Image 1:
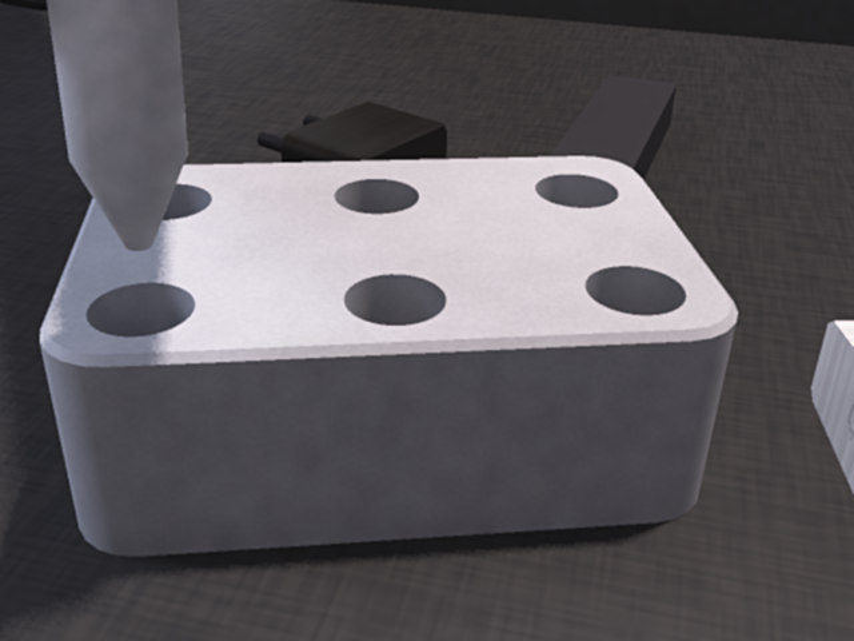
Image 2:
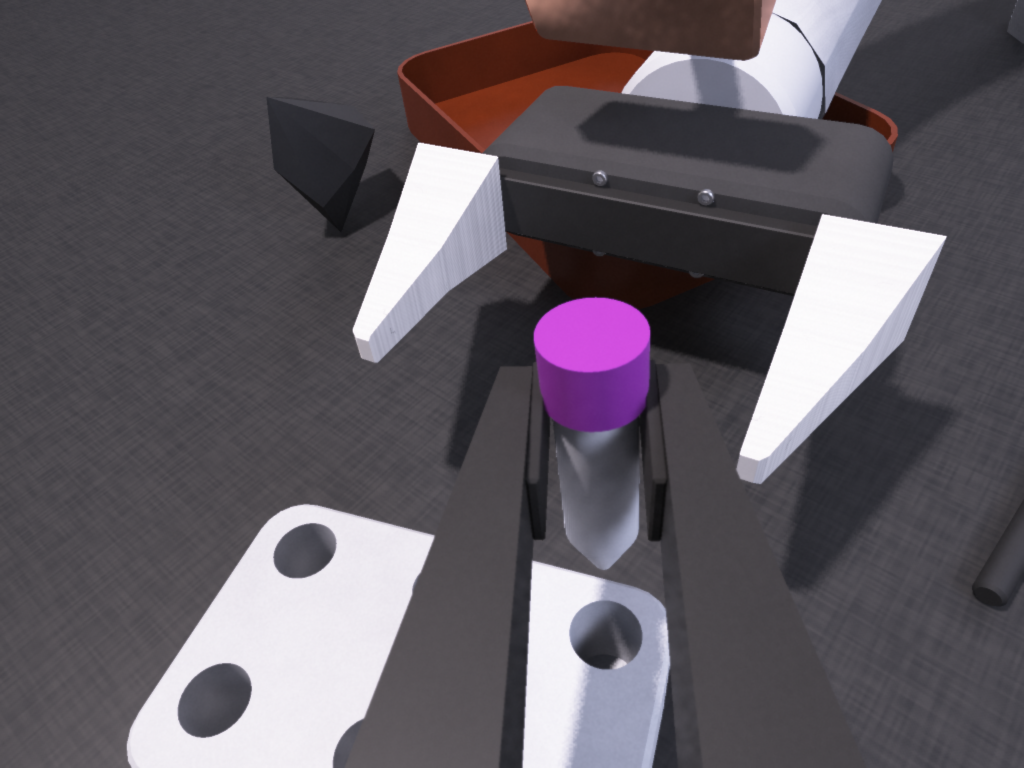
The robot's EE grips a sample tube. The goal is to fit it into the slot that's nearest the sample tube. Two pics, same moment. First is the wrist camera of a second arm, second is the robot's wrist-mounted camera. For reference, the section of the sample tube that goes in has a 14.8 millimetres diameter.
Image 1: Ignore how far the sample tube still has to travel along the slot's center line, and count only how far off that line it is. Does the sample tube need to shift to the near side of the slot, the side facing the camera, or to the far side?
far

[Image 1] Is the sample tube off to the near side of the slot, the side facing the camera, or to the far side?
near

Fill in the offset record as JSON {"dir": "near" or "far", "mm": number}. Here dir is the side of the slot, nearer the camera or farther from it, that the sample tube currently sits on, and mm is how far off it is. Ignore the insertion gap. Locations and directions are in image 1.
{"dir": "near", "mm": 8.8}

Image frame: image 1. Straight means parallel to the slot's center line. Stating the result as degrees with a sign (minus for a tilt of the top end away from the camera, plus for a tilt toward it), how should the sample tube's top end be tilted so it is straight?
-1.7°

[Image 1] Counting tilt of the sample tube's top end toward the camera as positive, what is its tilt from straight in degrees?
1.7°

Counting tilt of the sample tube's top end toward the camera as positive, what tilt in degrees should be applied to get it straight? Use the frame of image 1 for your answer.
-1.7°

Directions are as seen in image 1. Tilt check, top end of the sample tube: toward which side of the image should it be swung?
Left

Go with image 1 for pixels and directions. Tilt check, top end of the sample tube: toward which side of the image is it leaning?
Right

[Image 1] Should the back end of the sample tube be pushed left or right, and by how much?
Left, 1.7°

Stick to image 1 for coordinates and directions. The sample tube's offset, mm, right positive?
0.9 mm
